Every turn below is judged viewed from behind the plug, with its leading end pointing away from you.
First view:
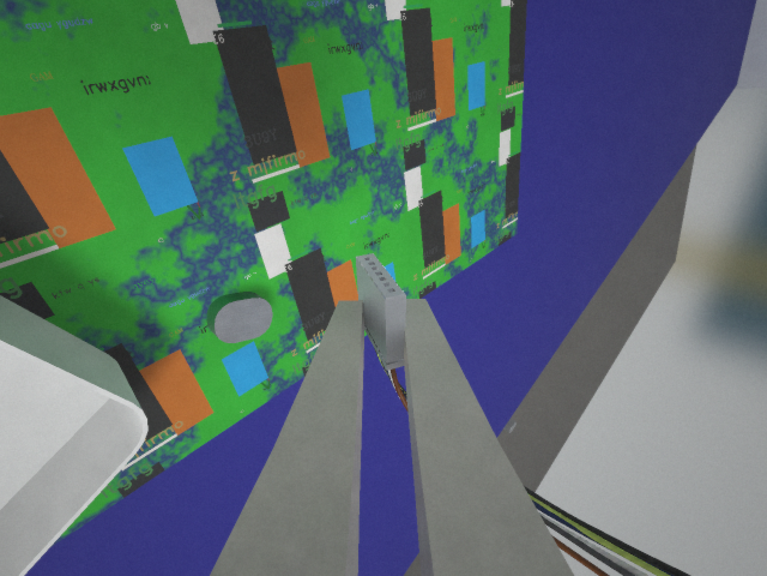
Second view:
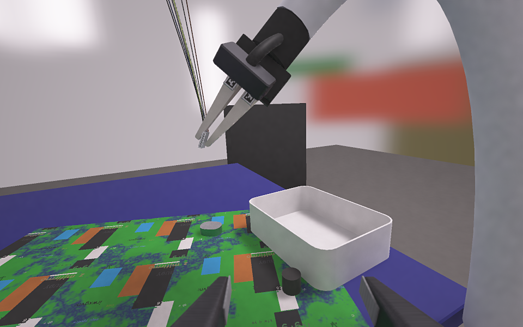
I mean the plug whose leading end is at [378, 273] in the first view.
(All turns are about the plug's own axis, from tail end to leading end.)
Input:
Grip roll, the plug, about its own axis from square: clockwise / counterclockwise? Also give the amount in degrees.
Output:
20° clockwise

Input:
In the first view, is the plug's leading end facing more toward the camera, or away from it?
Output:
toward
